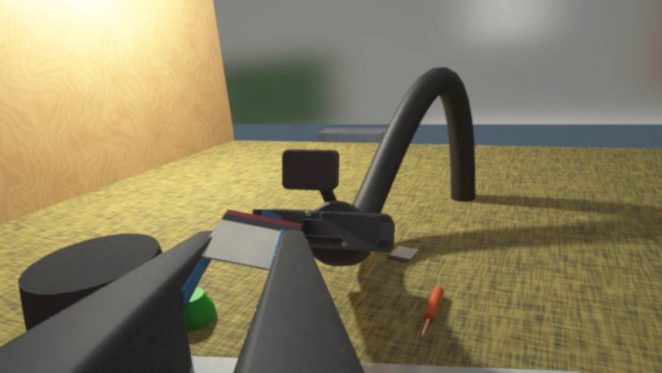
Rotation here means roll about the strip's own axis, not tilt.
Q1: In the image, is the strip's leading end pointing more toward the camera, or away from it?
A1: Away
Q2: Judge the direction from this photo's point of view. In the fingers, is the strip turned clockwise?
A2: Yes
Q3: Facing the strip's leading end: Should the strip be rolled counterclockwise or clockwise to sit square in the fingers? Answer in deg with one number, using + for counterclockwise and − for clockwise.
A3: -12
